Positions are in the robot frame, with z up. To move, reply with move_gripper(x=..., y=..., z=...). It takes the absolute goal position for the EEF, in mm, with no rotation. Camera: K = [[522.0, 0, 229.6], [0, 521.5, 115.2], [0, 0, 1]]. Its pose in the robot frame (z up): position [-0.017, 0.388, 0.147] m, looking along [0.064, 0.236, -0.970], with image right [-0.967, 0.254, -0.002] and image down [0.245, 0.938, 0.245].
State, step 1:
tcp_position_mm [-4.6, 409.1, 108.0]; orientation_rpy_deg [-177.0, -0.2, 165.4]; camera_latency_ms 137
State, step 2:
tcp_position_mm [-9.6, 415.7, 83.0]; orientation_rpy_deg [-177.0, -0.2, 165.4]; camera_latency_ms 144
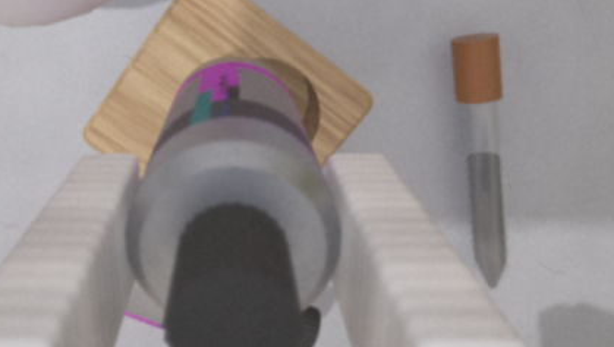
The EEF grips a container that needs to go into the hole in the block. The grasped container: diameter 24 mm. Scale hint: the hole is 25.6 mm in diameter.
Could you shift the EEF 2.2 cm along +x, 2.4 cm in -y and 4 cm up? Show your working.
Now at [-9.6, 415.7, 83.0]
Move by [22.0, -24.0, 40.0]
x: -9.6 + 22.0 = 12.4
y: 415.7 - 24.0 = 391.7
z: 83.0 + 40.0 = 123.0
Answer: move_gripper(x=12.4, y=391.7, z=123.0)
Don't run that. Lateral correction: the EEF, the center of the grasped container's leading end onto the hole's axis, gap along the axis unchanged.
move_gripper(x=-14.9, y=419.9, z=83.0)
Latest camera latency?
144 ms
